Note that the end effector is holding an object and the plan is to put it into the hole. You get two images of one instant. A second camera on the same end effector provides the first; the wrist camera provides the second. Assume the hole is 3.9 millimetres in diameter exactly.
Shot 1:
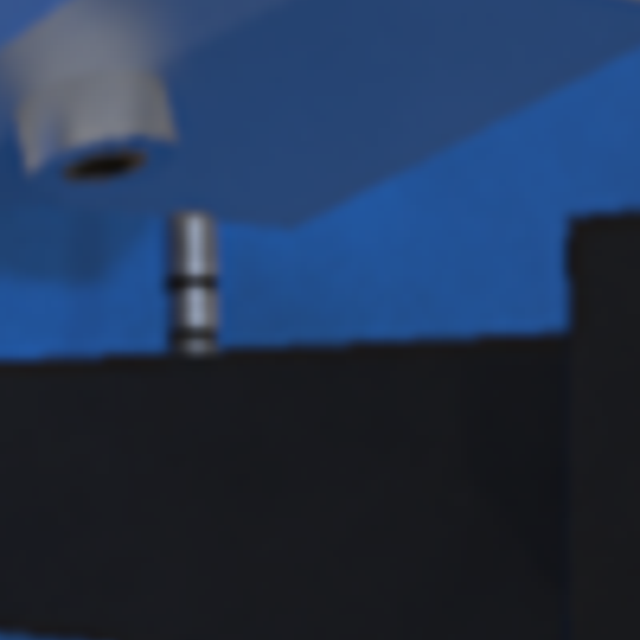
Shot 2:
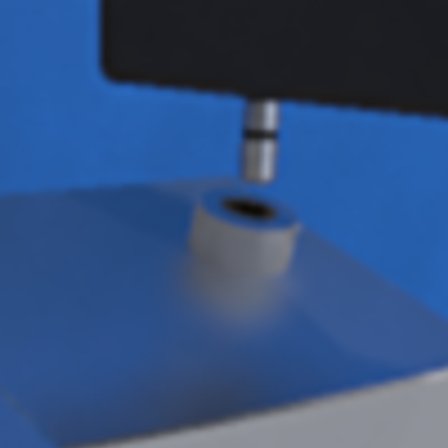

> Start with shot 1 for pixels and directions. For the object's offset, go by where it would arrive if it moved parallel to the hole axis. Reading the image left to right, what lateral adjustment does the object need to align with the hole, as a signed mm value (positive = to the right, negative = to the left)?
-5 mm
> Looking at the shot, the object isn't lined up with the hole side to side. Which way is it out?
Right
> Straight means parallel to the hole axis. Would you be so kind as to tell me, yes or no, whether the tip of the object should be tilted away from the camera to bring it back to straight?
Yes
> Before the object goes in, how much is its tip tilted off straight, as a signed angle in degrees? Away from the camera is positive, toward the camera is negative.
-9°
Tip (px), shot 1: (189, 214)
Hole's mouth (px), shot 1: (104, 165)
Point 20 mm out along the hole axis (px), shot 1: (163, 453)
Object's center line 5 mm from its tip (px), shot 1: (191, 289)
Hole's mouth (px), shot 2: (249, 209)
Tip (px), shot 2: (256, 182)
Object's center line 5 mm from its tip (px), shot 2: (260, 130)
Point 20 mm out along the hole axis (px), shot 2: (292, 15)
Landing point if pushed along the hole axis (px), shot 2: (245, 227)
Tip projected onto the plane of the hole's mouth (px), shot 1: (174, 149)
